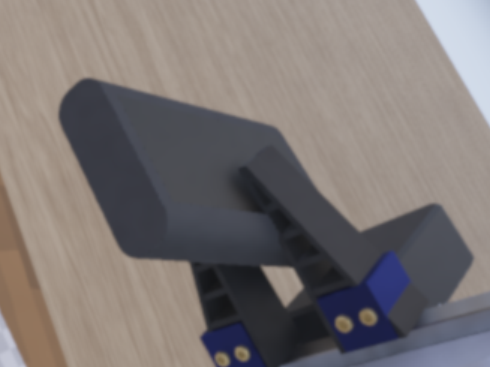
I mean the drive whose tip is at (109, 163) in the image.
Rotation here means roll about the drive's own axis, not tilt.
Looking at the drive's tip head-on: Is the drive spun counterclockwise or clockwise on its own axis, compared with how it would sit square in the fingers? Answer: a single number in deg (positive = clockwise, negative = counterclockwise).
-17

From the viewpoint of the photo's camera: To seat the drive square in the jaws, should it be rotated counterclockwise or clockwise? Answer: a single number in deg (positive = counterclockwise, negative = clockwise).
-17
